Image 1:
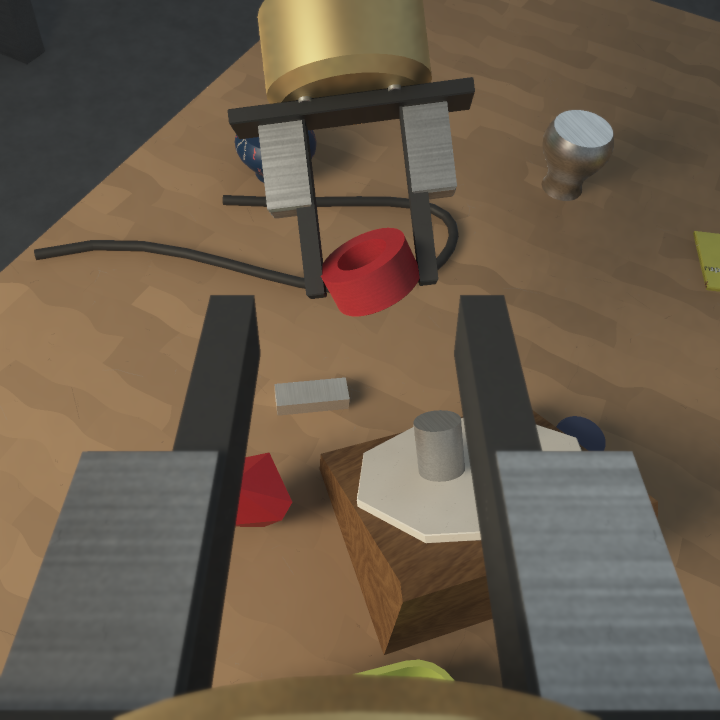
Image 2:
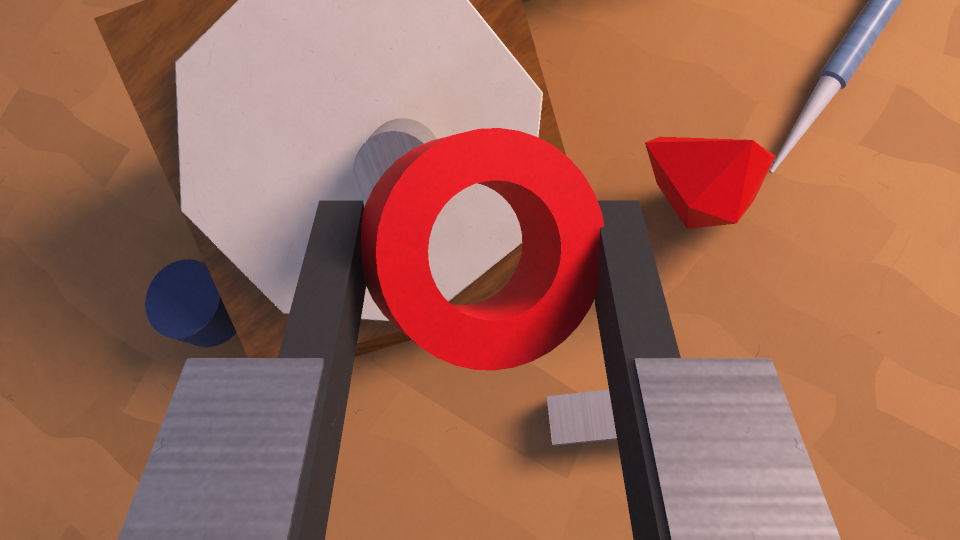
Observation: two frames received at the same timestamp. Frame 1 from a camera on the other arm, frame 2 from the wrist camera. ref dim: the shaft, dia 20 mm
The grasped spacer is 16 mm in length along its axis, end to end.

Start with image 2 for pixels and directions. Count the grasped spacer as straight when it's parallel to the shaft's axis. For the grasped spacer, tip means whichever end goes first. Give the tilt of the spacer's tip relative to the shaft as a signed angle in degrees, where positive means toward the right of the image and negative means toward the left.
-18°
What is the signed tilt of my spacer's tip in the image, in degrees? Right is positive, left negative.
-18°
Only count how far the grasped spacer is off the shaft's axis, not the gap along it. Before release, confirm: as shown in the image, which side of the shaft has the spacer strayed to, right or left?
Right
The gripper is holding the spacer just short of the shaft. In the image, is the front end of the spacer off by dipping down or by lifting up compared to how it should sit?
down
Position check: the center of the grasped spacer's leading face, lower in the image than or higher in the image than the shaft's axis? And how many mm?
0.0 mm
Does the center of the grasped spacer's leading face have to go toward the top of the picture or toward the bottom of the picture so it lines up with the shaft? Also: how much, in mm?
0.0 mm
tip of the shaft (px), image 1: (437, 420)
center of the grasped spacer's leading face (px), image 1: (378, 288)
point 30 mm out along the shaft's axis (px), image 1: (430, 354)
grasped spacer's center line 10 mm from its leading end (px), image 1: (368, 267)
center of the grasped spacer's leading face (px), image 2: (464, 243)
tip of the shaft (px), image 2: (394, 173)
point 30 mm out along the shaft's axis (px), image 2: (379, 202)
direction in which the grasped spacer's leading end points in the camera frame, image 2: [-0.30, -0.09, 0.95]
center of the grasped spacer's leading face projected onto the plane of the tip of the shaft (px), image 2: (469, 172)
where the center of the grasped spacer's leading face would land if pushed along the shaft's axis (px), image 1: (394, 425)
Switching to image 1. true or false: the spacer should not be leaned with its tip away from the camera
true
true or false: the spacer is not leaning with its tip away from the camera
false
